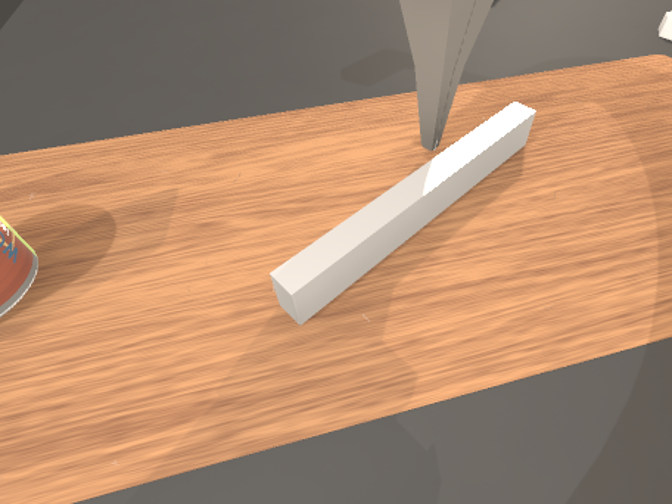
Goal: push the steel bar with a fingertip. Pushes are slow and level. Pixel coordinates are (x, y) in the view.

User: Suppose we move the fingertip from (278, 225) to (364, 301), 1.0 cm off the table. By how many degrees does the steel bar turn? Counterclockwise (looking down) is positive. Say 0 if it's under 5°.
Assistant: 19
